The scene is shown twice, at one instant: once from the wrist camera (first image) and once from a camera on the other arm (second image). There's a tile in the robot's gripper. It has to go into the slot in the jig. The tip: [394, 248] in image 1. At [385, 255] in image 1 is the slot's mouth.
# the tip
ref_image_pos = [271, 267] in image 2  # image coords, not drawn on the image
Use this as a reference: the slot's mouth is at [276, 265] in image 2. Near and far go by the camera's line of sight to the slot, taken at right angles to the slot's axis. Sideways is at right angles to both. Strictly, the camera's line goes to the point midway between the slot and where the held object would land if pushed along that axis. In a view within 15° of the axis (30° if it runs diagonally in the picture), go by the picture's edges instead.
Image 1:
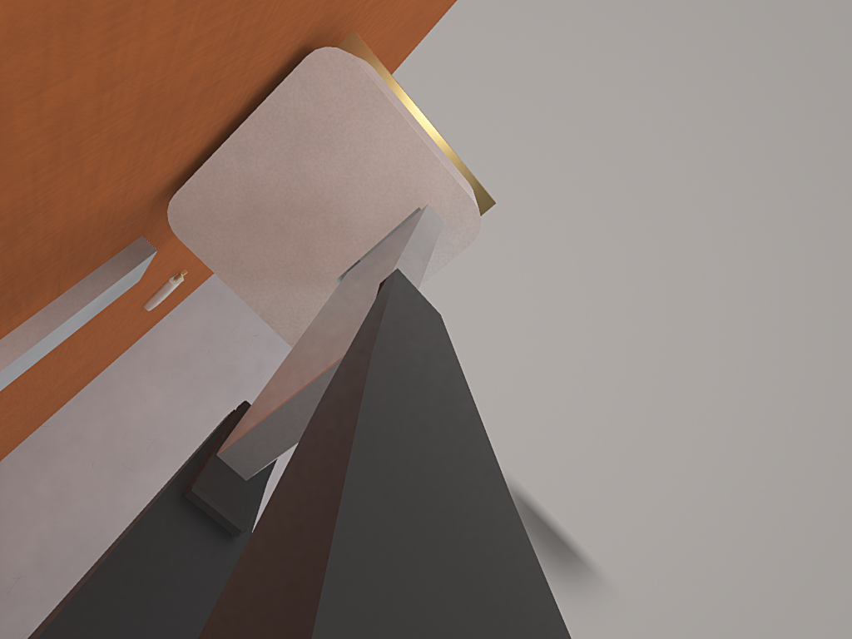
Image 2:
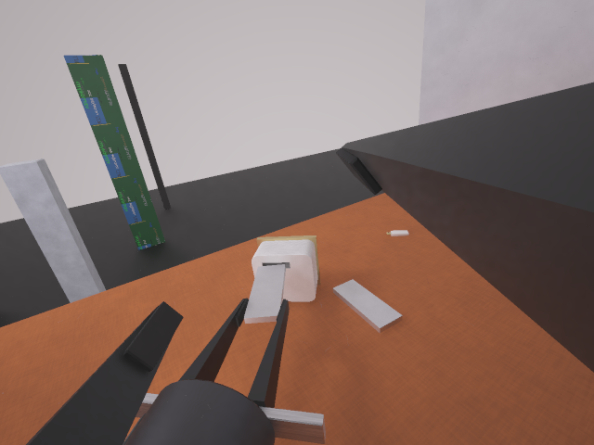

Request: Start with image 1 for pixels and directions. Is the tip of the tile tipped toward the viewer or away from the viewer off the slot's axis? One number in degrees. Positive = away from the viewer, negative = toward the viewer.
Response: -6
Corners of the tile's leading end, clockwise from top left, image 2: [258, 266], [285, 264], [285, 268], [258, 271]
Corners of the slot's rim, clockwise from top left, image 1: [335, 280], [418, 206], [437, 228], [354, 300]
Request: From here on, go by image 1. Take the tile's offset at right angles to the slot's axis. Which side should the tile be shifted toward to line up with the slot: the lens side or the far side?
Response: the far side
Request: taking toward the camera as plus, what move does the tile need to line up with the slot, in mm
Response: -4 mm
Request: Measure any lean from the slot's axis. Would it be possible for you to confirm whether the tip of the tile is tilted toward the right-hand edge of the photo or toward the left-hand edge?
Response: It is tilted toward the right-hand edge.
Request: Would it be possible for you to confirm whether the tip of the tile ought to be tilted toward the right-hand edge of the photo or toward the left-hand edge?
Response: It ought to be tilted toward the left-hand edge.
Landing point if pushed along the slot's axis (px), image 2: [272, 266]
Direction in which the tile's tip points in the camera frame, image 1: [0.13, -0.43, 0.89]
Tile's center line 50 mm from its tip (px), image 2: [266, 296]
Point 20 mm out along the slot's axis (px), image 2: [272, 275]
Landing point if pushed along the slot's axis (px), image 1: [395, 244]
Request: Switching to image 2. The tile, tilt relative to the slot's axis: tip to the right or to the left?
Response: Left
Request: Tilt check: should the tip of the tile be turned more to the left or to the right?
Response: right
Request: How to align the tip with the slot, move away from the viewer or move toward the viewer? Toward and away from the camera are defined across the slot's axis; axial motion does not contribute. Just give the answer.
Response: Toward
